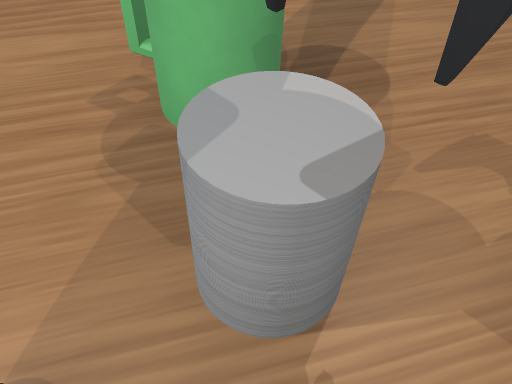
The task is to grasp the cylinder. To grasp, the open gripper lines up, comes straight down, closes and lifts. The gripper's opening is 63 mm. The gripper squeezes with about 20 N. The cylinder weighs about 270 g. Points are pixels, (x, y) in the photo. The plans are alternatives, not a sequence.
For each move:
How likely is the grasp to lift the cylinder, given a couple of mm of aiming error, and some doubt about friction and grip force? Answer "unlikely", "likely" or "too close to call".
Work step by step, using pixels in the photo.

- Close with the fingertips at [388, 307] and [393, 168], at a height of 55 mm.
Way in: clear.
Between the pads: nothing. They close 7 mm to the side of it.
Answer: unlikely

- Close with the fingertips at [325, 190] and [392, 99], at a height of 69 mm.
Way in: a finger hits the cylinder at [338, 158].
Answer: unlikely
